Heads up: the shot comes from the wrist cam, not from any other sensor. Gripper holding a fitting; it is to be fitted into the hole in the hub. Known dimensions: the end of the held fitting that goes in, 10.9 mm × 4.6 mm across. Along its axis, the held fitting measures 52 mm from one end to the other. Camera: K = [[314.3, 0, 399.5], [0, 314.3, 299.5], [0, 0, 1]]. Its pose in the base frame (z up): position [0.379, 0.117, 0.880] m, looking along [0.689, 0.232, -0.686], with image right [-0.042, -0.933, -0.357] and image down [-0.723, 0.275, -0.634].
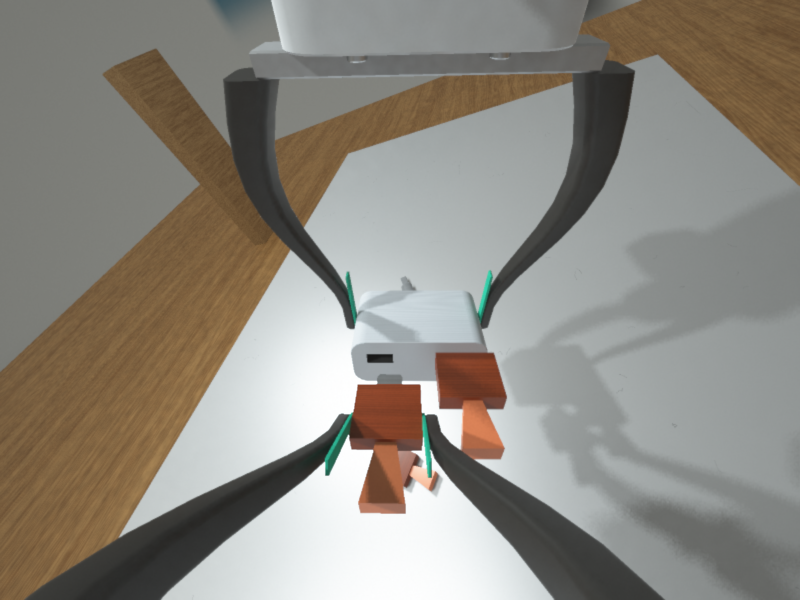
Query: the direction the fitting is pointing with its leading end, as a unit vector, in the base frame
[0.99, 0.00, -0.17]

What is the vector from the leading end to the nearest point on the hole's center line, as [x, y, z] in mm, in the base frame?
[0.3, 4.9, 1.9]

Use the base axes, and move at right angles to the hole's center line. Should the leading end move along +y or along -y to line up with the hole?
+y

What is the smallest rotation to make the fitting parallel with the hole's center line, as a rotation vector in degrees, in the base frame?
[0, -1, 0]
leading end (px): x=390, y=377
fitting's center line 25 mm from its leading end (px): x=387, y=429
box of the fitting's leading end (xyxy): [379, 374, 400, 379]
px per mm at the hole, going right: 2.1
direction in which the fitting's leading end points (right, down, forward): [0.02, -0.60, 0.80]
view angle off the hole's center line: 49°
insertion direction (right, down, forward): [0.01, -0.62, 0.79]

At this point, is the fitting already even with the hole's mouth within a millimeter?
no
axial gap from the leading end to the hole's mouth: 11 mm
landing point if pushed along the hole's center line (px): x=391, y=358
